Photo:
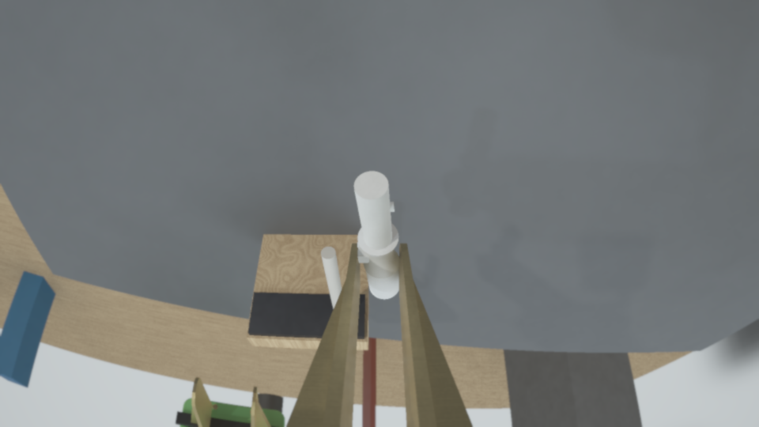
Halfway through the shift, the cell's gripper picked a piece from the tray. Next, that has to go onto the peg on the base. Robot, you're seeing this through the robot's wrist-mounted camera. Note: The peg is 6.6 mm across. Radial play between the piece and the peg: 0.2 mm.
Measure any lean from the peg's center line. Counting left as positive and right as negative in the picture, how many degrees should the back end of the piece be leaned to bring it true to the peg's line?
-4.1°

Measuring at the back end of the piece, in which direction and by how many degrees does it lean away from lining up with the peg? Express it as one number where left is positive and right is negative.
+4.1°

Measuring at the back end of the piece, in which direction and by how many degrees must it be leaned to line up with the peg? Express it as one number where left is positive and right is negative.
-4.1°

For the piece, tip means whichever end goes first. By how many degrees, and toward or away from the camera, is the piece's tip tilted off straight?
5.6 degrees, away from the camera.

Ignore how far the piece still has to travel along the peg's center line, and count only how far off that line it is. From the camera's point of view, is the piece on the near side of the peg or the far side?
The near side.

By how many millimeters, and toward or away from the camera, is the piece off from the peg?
20.1 mm toward the camera.

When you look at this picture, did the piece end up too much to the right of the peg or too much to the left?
right

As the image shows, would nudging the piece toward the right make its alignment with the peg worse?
Yes

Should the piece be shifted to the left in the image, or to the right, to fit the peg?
It should be shifted to the left.
